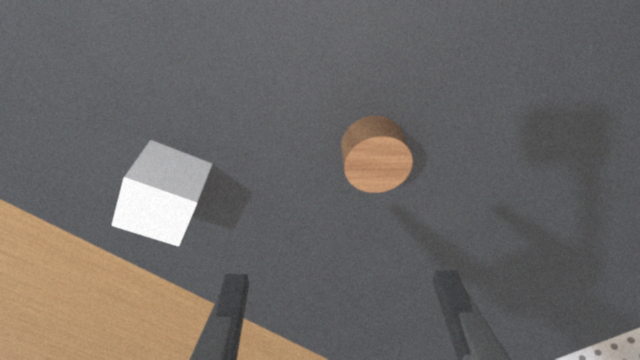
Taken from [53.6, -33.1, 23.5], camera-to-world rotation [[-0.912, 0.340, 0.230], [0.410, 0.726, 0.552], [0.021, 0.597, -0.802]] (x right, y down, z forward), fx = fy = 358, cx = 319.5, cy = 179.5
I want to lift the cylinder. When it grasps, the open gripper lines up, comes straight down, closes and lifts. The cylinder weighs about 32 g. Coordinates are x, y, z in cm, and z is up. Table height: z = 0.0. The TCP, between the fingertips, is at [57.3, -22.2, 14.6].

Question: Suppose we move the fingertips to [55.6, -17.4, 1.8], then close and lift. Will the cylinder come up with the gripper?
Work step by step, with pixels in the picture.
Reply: Open fingertips: [326, 167] and [424, 166]
Their height above the table: 1.8 cm
Way in: clear.
The fingers overlap it by 1.2 cm from their tips.
Width at the pads: 4.5 cm
Once gripped, the pads press on it about 15° from head-on.
Weight: about 32 g
Center of mass: [375, 154], 0.9 cm horizontally from the middle of where it's gripped
The pads can hold that.
Answer: Yes

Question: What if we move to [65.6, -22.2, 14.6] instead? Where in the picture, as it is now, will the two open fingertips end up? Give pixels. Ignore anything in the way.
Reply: [85, 330] and [249, 327]

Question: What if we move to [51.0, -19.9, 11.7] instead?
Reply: [407, 216] and [566, 214]

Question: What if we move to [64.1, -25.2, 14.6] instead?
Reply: [56, 282] and [243, 279]

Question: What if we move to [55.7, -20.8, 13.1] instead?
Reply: [301, 259] and [466, 256]

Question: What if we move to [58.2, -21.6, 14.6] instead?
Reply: [237, 294] and [414, 291]

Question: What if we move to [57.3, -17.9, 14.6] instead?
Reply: [298, 333] and [455, 330]

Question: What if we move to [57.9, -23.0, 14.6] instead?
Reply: [224, 270] and [413, 267]
